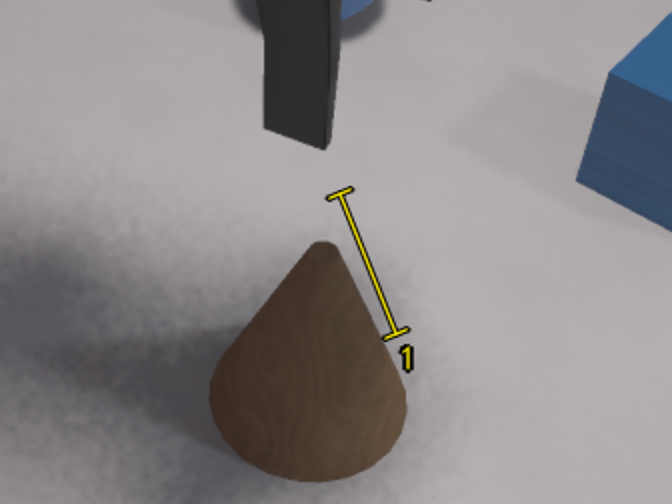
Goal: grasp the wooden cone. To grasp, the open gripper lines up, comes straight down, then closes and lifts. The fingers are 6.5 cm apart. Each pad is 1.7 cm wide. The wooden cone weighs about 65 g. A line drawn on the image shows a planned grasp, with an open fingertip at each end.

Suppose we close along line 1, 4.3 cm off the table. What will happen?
A finger catches its edge, and pushes it aside.
